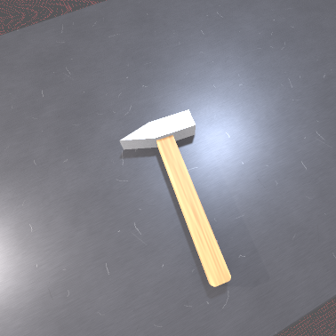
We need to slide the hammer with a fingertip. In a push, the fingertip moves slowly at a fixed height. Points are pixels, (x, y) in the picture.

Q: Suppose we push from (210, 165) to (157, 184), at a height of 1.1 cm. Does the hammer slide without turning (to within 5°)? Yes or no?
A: No
